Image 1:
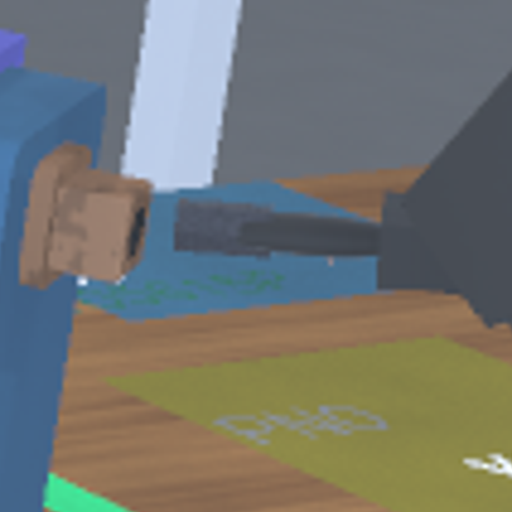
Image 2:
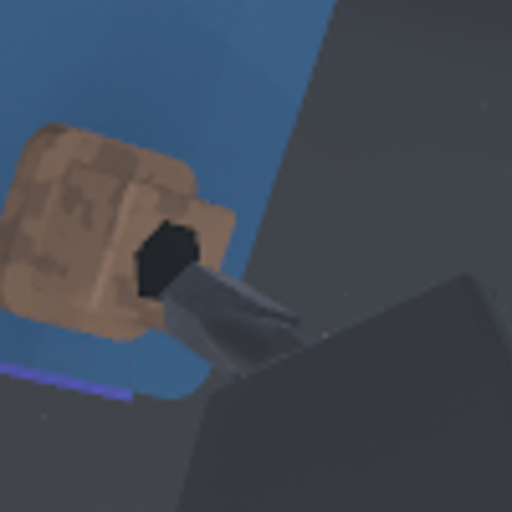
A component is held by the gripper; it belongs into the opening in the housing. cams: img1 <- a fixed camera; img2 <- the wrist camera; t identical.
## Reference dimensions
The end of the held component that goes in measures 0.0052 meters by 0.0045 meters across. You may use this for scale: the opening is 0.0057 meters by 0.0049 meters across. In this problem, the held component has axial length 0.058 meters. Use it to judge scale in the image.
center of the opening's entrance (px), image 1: [136, 232]
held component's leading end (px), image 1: [176, 224]
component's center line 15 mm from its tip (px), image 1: [338, 236]
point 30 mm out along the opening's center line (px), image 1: [451, 301]
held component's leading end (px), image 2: [195, 301]
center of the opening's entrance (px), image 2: [167, 263]
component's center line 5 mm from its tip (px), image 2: [233, 327]
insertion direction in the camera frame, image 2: [-0.50, -0.29, 0.82]
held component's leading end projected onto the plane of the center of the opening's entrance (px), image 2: [158, 287]
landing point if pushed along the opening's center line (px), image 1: [139, 216]

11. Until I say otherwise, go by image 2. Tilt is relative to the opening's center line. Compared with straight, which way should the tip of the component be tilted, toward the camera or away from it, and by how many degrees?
Toward the camera, 10°

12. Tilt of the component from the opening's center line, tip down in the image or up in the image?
up

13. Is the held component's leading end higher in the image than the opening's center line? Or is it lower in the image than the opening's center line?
lower

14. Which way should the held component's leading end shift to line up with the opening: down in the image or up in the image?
up
